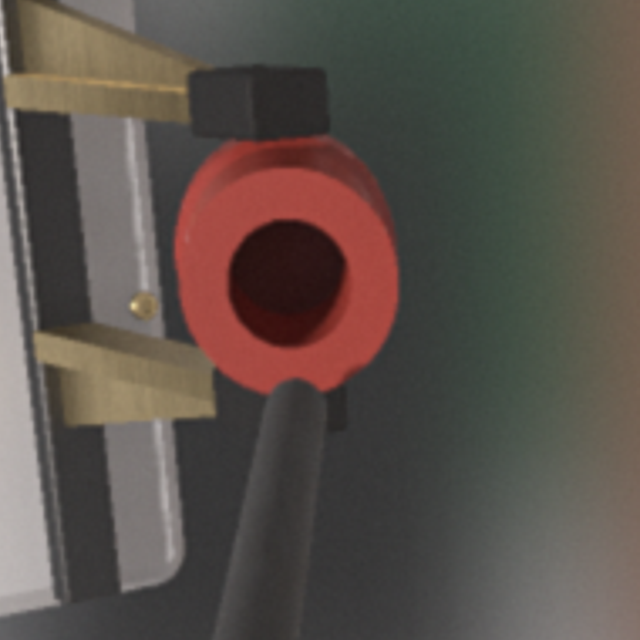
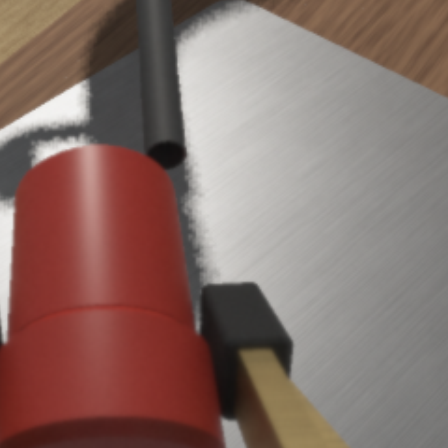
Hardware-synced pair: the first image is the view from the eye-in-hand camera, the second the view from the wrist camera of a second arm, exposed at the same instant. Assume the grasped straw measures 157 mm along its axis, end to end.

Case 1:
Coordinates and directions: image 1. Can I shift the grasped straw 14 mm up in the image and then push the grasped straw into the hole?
No. Tilt the grasped straw's tail end 3° right and 2° up in the image, pivoting on its tip. Then make that move, and push it straight in.
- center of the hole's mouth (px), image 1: [289, 284]
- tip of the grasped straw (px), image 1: [296, 408]
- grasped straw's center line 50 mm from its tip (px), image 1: [278, 512]
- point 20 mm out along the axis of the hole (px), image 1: [291, 306]
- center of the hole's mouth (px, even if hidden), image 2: [94, 206]
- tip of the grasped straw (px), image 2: [165, 155]
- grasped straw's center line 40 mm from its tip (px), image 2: [155, 25]
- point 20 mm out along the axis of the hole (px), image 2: [91, 132]
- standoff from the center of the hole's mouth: 12 mm
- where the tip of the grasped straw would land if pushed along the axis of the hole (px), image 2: [172, 201]
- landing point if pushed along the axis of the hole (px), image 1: [295, 392]
